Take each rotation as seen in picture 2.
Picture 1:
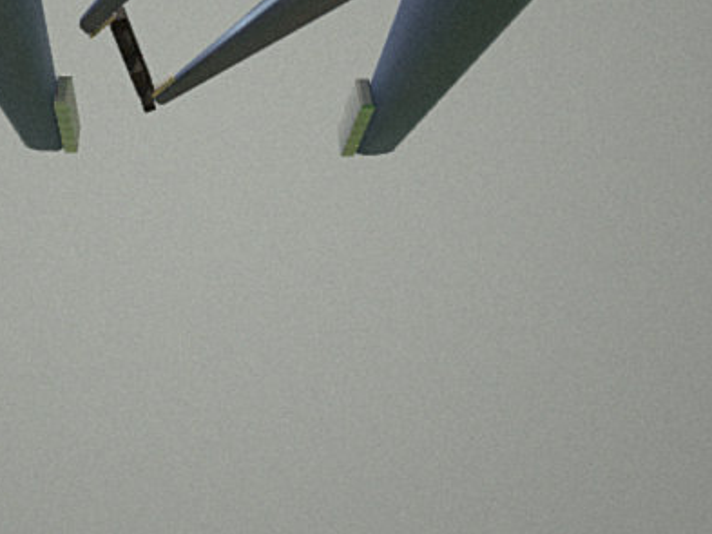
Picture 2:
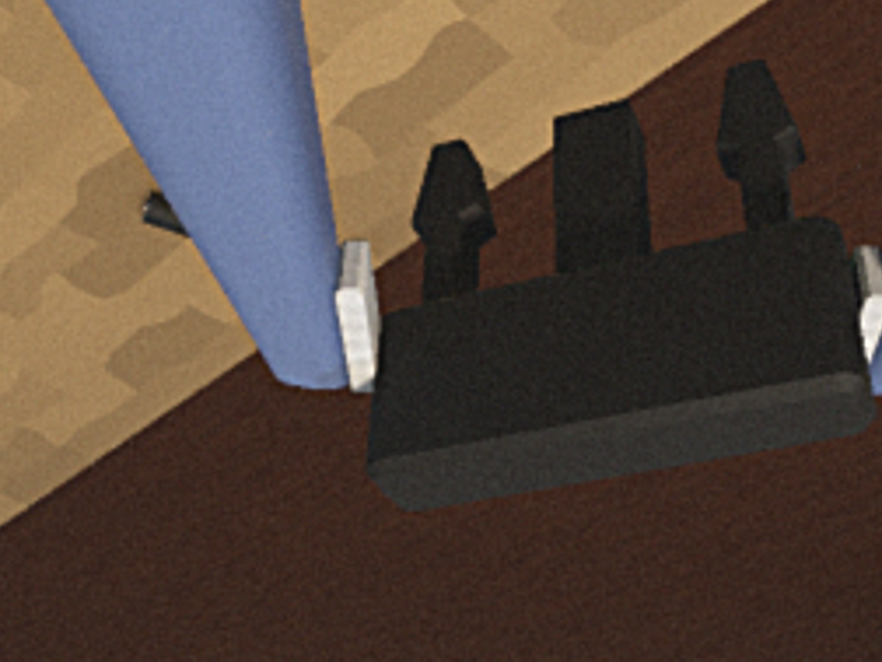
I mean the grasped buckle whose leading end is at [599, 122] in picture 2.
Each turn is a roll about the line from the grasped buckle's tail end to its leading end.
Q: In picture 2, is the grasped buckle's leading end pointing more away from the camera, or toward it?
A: away

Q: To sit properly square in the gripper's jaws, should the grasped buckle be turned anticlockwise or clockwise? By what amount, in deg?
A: clockwise, 21.4°

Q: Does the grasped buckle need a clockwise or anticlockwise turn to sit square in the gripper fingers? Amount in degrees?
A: clockwise, 21.4°
